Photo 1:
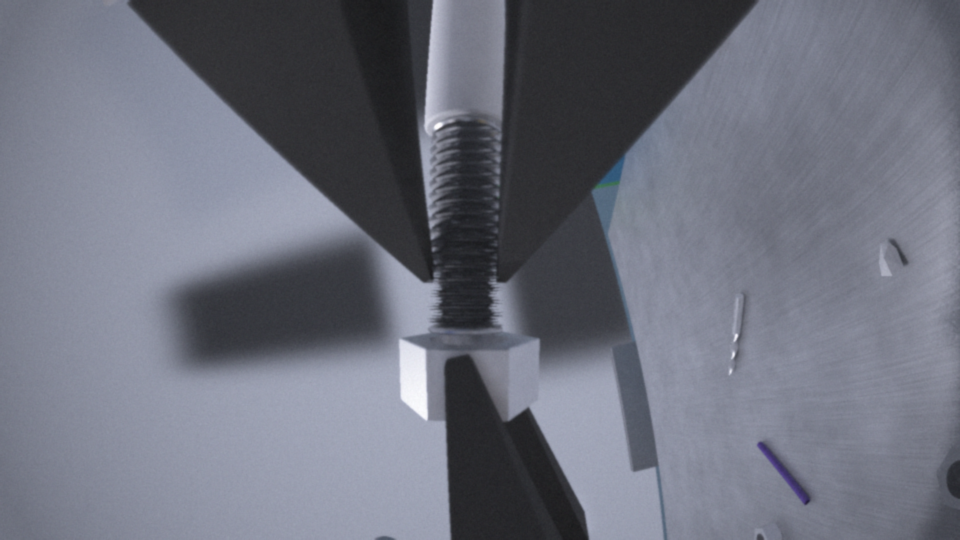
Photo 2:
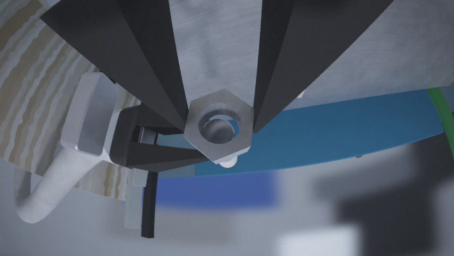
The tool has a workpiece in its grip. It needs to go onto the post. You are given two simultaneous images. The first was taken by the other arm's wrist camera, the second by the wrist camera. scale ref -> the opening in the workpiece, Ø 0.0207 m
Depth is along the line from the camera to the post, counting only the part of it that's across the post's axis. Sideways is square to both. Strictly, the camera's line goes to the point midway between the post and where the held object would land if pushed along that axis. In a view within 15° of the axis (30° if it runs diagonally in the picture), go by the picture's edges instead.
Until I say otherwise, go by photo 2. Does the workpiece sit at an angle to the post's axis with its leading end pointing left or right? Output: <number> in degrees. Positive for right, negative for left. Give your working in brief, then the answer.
Leading end at [221, 131]
10 mm back along its center line: [220, 126]
If it were straight, that would be at [219, 126]
The difference has a component of 0.7 px right
At about 1.96 px/mm, that's 0.7 / 1.96 = 0.4 mm
Its tail end leans asin(0.4 / 10) = 2° that way, so its leading end points left
=> -2
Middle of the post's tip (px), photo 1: [465, 332]
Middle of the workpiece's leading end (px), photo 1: [469, 338]
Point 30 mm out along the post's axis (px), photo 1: [466, 442]
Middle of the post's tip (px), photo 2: [217, 133]
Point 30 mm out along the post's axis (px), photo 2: [210, 115]
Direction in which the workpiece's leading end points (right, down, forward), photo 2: [0.01, 0.28, 0.96]
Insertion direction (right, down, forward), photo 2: [0.05, 0.28, 0.96]
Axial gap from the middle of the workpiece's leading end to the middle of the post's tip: 1.9 mm
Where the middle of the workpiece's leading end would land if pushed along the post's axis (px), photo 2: [221, 132]
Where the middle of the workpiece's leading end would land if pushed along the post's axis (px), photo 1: [469, 331]

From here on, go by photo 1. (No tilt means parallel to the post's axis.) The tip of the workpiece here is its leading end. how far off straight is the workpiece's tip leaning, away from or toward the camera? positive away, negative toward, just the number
-2°

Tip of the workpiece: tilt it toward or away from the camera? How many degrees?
Away, 2°
